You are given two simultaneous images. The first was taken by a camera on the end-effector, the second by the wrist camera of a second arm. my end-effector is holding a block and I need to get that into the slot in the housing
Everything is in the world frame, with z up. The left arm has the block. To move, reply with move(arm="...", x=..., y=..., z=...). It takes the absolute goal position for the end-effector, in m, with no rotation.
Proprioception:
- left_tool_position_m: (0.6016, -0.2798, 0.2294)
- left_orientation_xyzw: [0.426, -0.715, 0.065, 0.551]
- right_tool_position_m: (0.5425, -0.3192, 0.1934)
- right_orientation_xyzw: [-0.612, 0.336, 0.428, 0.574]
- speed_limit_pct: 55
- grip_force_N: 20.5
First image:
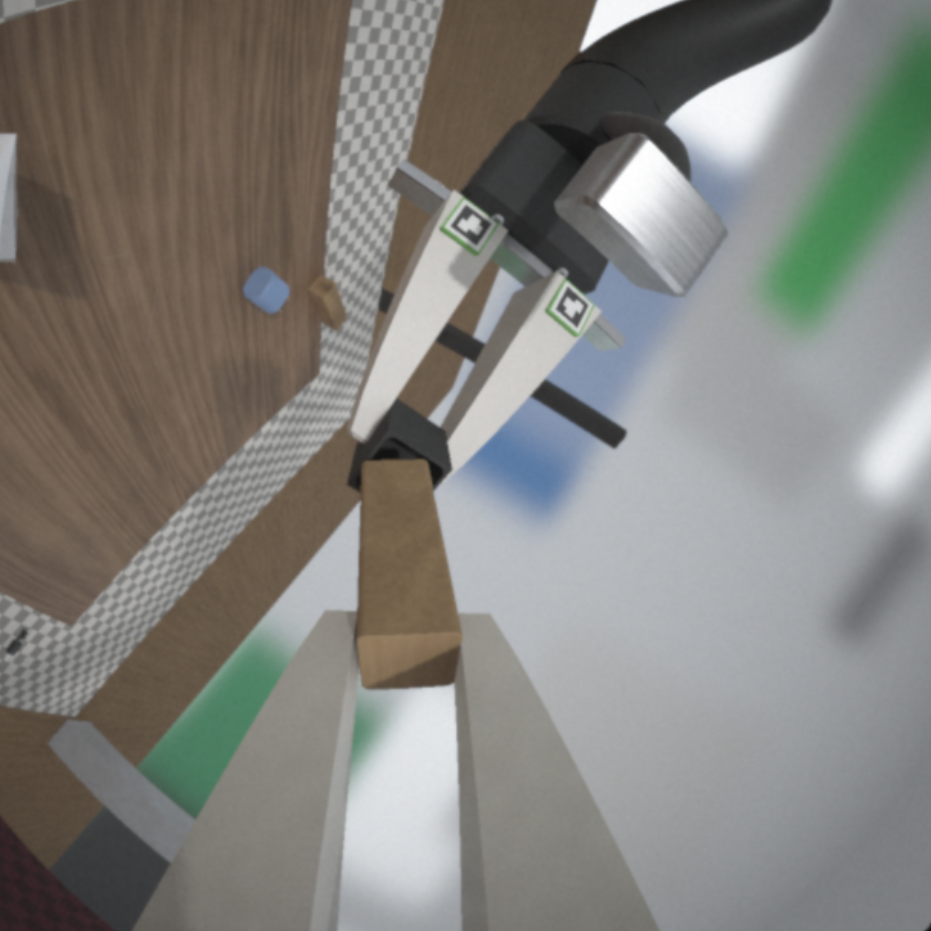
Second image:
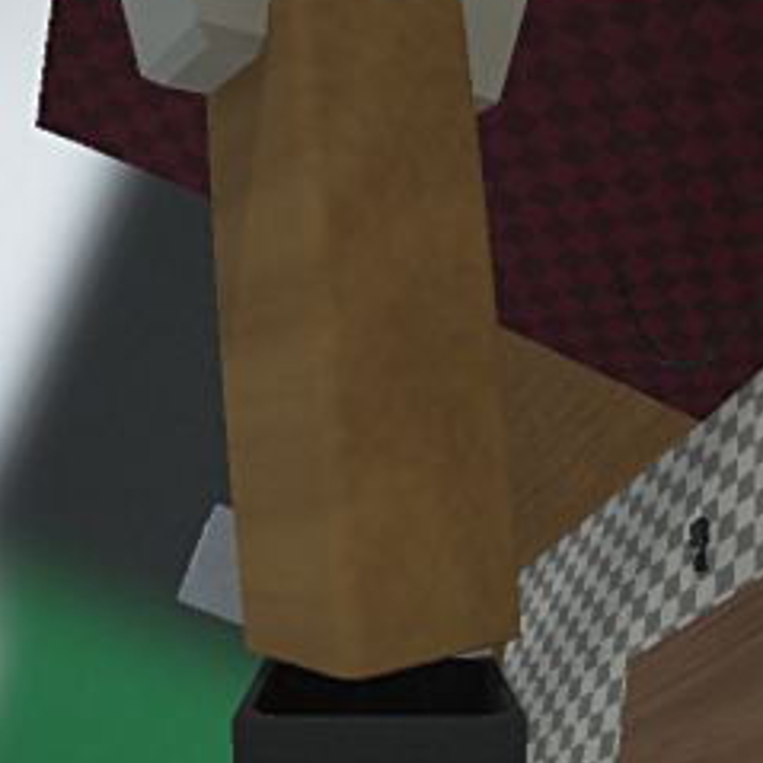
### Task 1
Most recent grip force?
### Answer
20.5 N
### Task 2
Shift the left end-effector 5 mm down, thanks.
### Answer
move(arm="left", x=0.6016, y=-0.2798, z=0.2244)
